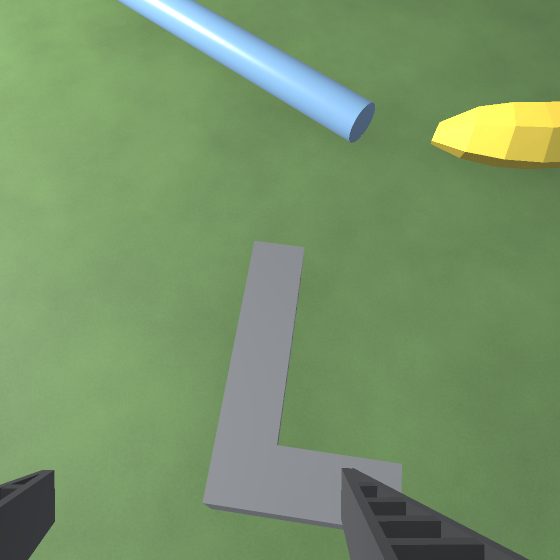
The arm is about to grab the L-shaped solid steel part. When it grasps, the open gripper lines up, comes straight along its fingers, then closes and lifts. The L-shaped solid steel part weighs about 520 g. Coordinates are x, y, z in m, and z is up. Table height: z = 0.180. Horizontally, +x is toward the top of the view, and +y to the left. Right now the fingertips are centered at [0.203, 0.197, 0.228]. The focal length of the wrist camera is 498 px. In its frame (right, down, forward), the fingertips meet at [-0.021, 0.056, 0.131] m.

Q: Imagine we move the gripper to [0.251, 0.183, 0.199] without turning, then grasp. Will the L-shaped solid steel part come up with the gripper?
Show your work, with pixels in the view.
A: Open fingertips: [154, 359] and [363, 359]
Their height above the table: 0.019 m
Way in: clear.
The fingers overlap it by 0.010 m from their tips.
Width at the pads: 0.022 m
Once gripped, the pads press on it head-on.
Weight: about 520 g
Center of mass: [280, 403]
The pads can hold that.
Answer: Yes
